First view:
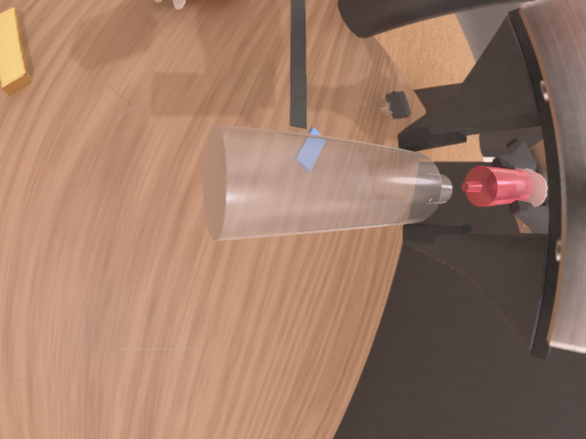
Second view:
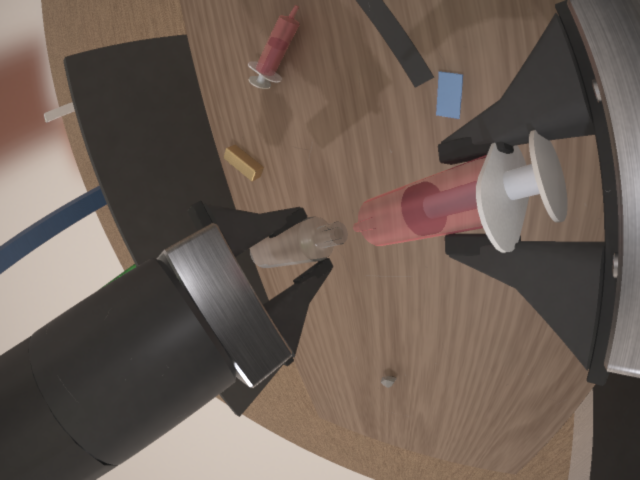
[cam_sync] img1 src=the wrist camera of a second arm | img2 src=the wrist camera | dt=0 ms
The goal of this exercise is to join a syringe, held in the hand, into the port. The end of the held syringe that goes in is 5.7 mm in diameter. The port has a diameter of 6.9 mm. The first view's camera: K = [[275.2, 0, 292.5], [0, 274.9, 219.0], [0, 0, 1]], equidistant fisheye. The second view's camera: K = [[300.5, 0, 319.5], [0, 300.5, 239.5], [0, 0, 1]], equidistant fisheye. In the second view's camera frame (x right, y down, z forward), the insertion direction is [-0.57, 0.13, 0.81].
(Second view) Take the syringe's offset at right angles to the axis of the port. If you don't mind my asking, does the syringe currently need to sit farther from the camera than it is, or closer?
farther
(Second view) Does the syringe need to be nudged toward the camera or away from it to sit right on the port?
Away from it
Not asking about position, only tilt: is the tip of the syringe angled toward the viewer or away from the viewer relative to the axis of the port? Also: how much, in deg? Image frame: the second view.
away, 7°
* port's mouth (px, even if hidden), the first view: [440, 189]
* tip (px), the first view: [465, 186]
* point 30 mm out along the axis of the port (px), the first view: [467, 190]
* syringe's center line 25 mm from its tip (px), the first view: [486, 186]
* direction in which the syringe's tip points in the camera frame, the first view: [-0.92, 0.09, -0.37]
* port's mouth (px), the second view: [338, 233]
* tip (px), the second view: [356, 227]
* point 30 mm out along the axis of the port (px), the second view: [376, 223]
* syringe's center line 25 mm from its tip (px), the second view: [389, 218]
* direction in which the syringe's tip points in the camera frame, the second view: [-0.47, 0.12, 0.88]
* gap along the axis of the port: 0.0197 m
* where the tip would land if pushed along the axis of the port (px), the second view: [333, 233]
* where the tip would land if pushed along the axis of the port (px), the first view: [446, 185]
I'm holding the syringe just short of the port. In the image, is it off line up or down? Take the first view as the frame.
up
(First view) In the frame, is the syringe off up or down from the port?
up
